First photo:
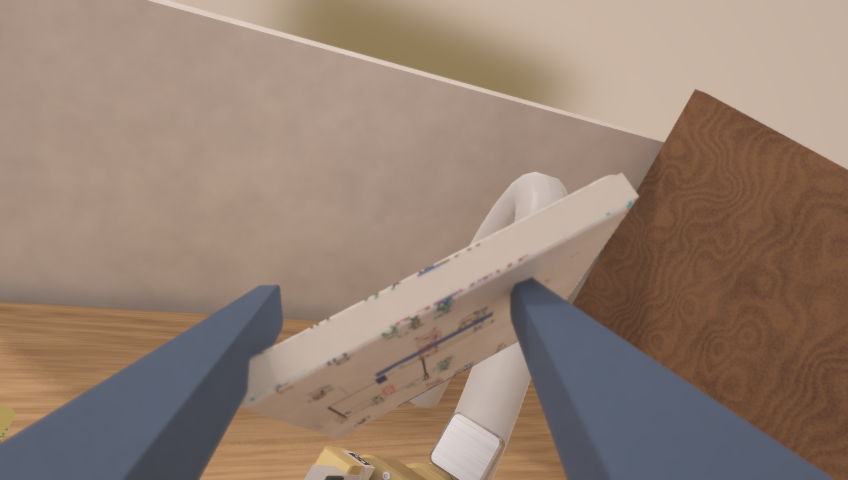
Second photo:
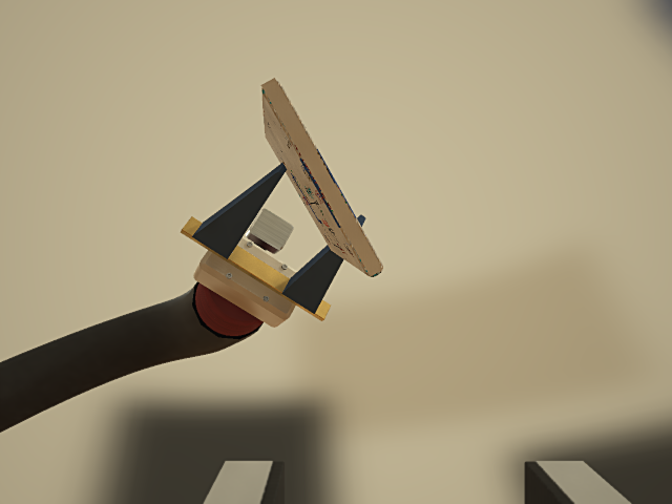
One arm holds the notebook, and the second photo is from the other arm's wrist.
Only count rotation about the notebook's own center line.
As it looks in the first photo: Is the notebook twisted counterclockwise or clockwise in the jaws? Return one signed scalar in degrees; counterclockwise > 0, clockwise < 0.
26
